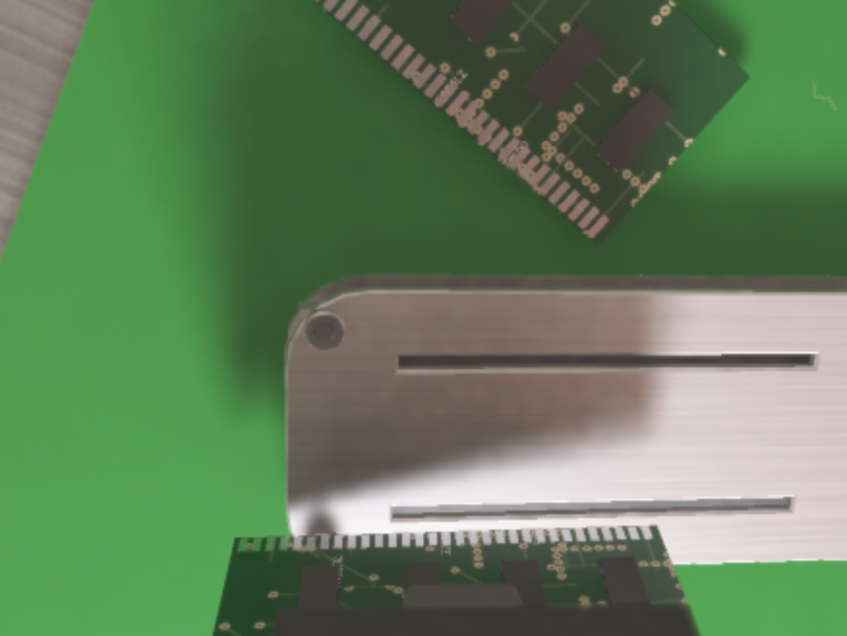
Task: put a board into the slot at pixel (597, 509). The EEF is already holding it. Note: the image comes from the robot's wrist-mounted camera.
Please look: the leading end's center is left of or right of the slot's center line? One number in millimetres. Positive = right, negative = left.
-23

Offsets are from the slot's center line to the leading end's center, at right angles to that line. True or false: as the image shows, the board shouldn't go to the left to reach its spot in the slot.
True

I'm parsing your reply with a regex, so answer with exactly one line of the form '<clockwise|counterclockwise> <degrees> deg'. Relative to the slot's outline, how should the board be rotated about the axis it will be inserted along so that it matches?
clockwise 3 deg

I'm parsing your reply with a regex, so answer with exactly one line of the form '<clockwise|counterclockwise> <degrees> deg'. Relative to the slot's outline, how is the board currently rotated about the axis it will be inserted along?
counterclockwise 3 deg

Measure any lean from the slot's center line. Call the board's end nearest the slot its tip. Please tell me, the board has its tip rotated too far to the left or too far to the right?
Too far to the right.

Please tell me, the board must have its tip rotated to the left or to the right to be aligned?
To the left.

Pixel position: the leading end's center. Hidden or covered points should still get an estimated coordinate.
(447,535)

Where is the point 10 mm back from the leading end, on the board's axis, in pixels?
(450,572)

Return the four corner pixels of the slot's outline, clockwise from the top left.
(397,507), (789,498), (787,510), (396,519)

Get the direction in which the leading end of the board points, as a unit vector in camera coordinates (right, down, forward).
[-0.05, -0.37, 0.93]

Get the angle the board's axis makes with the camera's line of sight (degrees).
32

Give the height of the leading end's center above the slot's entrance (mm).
4

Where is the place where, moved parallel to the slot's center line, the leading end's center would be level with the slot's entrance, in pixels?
(443,521)

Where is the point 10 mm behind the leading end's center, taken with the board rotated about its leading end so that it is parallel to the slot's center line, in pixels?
(456,571)
